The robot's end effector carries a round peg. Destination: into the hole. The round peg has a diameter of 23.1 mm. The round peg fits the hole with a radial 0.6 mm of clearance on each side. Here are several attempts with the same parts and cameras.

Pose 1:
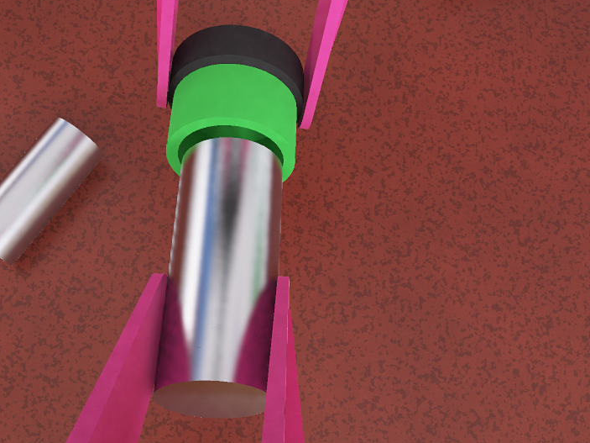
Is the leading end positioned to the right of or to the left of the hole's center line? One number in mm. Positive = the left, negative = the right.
-1

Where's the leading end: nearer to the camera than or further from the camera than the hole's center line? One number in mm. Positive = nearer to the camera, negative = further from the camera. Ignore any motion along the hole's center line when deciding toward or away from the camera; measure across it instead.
0

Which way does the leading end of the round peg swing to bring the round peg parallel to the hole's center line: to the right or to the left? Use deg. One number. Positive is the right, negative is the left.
0

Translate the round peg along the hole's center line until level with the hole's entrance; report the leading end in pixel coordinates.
(233, 159)

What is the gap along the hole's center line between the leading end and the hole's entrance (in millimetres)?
3

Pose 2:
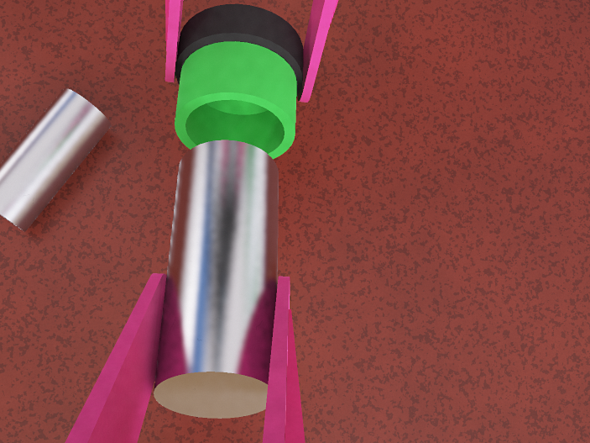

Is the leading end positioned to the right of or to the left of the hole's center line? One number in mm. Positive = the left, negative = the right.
1

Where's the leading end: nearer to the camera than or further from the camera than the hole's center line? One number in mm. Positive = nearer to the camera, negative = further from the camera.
5

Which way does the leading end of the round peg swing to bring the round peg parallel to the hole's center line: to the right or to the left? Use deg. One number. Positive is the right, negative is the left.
1

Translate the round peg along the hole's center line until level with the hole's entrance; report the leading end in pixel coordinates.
(233, 119)

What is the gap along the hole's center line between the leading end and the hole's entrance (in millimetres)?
15

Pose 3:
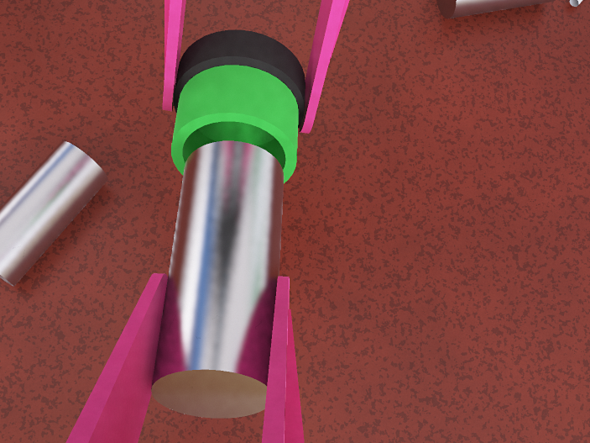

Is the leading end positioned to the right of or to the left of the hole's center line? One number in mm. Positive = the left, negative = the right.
0

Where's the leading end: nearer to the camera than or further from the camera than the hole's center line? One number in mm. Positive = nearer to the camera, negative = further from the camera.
0

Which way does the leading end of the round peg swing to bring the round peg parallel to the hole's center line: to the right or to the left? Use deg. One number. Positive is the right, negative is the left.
0

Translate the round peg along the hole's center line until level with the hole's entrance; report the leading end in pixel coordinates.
(236, 157)

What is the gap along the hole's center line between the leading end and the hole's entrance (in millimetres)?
5

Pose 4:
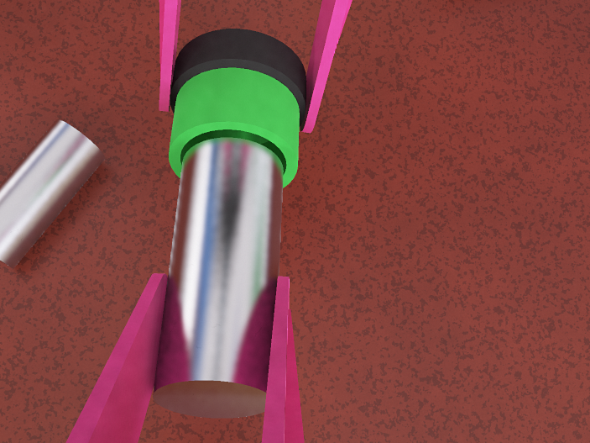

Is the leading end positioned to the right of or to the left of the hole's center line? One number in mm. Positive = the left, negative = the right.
0

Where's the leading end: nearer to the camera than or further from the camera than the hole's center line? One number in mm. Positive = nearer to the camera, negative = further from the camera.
0

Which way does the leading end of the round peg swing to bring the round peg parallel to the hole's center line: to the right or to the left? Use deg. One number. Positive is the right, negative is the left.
0

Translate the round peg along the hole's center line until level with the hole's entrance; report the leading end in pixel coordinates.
(233, 163)

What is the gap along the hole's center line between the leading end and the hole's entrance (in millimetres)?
2

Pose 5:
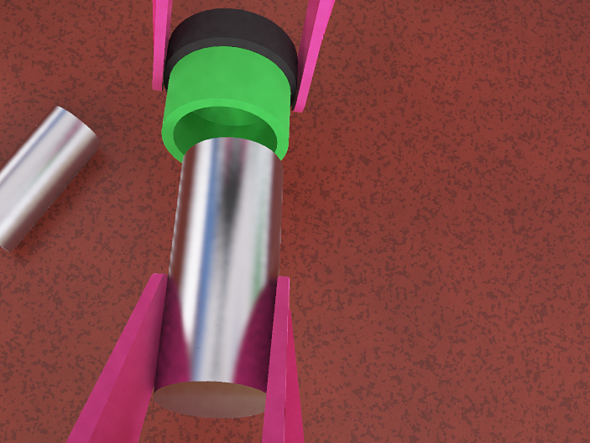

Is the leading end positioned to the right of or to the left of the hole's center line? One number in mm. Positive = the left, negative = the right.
-2

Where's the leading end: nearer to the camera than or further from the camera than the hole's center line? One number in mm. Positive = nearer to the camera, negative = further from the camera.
1

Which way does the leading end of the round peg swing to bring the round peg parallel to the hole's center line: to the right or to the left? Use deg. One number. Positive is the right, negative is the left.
0

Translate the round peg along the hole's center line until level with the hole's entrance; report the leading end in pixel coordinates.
(235, 140)

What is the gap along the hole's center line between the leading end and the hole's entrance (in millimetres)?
8

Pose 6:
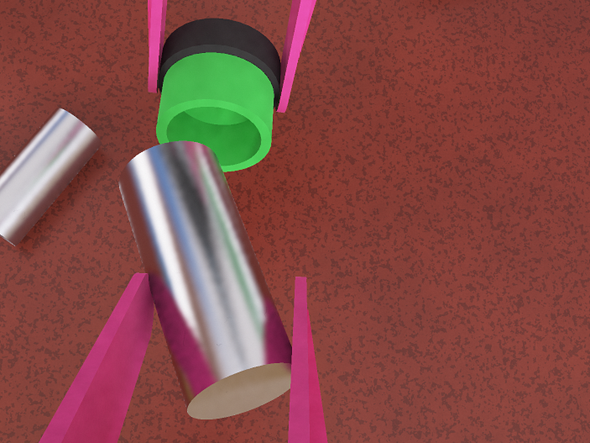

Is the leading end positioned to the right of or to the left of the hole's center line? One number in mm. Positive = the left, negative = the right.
9

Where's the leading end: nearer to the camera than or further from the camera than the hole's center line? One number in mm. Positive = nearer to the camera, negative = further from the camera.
12

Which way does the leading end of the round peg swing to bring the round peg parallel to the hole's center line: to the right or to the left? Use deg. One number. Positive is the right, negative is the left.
21

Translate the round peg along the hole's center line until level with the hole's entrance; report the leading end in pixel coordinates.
(179, 102)

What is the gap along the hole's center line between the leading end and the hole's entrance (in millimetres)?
22

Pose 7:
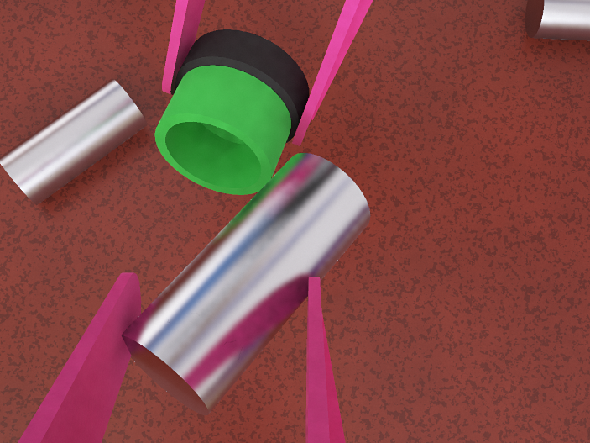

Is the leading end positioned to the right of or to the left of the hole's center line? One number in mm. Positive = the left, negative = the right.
-28

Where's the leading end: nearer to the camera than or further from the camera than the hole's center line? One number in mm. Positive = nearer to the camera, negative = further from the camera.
12

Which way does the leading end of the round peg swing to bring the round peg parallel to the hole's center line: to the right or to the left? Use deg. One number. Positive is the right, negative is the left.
-19

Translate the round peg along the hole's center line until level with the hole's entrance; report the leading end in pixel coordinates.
(334, 176)

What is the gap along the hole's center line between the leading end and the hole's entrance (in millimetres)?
5

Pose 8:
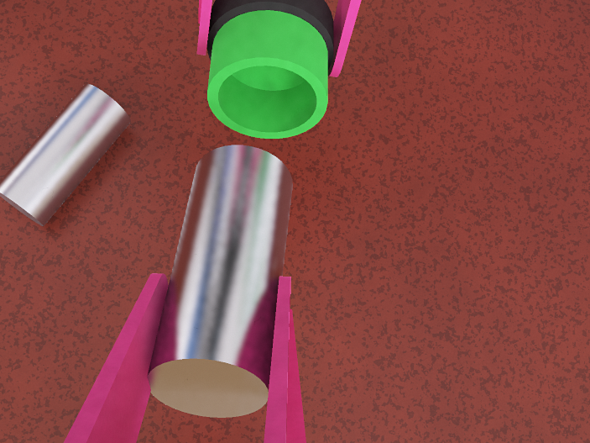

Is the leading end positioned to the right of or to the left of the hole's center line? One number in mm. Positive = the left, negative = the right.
4

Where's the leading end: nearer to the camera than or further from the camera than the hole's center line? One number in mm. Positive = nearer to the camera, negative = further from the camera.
-3

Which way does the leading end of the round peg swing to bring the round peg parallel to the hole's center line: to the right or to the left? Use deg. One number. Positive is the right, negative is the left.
-4

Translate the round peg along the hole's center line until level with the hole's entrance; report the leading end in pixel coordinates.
(249, 108)

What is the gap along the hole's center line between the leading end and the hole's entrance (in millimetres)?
22
